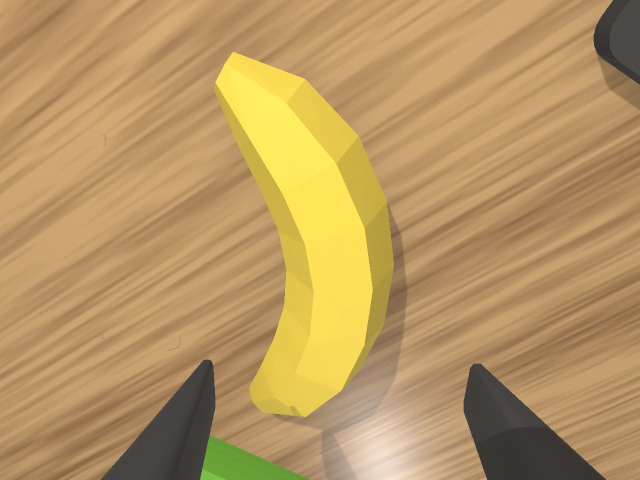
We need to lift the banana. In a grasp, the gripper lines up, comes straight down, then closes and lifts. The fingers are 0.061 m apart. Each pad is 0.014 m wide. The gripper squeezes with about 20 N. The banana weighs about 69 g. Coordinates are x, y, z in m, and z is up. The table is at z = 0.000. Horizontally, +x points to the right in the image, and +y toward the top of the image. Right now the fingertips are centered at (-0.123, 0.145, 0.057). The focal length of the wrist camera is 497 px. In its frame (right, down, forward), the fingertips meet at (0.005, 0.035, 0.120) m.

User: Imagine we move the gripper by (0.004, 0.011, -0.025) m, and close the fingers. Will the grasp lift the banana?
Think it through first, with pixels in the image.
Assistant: Open fingertips: (242, 290) and (461, 294)
Their height above the table: 0.032 m
Way in: clear.
Between the pads: nothing. They close 0.003 m short of it.
Answer: No
